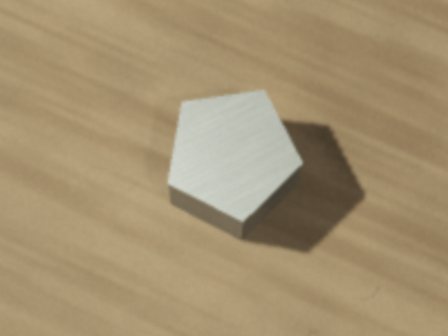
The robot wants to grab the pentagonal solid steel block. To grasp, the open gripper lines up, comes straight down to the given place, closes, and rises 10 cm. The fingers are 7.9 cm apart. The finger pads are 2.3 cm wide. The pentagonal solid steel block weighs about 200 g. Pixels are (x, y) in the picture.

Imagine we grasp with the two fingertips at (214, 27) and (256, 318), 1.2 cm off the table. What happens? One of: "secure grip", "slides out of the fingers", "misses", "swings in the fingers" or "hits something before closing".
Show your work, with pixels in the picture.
Way in: clear.
The fingers overlap it by 2.1 cm from their tips.
Width at the pads: 3.2 cm
Once gripped, the pads press on it head-on.
Weight: about 200 g
Center of mass: (231, 163), 0.1 cm horizontally from the middle of where it's gripped
The pads can hold that.
Answer: secure grip
